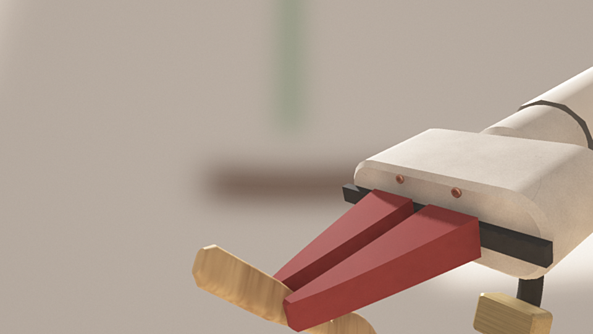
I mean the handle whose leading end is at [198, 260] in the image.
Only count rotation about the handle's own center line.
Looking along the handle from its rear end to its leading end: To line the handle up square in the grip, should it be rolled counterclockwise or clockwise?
Counterclockwise
